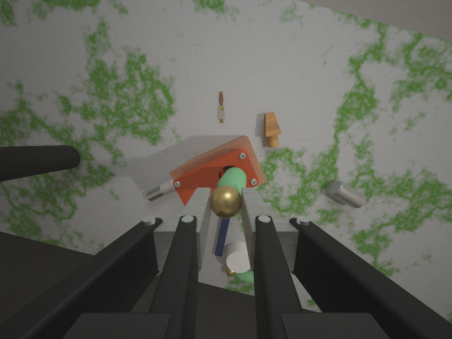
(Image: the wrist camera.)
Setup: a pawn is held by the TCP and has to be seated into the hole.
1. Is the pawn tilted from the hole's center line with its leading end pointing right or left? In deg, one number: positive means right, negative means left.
6
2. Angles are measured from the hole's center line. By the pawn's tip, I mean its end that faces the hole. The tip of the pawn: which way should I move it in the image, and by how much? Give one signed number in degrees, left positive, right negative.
6°
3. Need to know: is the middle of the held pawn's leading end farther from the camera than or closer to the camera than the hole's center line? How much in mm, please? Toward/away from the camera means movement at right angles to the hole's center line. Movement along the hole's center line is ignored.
Closer, 0.3 mm
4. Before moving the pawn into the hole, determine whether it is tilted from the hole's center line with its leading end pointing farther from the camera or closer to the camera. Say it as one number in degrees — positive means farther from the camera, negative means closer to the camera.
2
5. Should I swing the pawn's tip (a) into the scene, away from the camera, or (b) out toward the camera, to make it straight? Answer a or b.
b
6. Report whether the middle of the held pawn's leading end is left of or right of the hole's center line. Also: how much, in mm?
Right, 5.2 mm
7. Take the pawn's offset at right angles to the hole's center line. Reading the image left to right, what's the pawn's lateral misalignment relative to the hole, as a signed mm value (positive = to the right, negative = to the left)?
+5.2 mm
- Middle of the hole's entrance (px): (229, 176)
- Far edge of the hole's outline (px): (229, 187)
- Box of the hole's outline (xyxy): [218, 165, 241, 187]
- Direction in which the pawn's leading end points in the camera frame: [0.15, -0.19, 0.97]
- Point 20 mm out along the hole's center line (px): (229, 182)
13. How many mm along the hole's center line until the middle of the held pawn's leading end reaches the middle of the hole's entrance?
Unclear from this far: probably 0 to 17 mm. A closer look would settle it.
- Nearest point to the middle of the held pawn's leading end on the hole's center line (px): (229, 178)
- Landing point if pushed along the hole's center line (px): (234, 176)
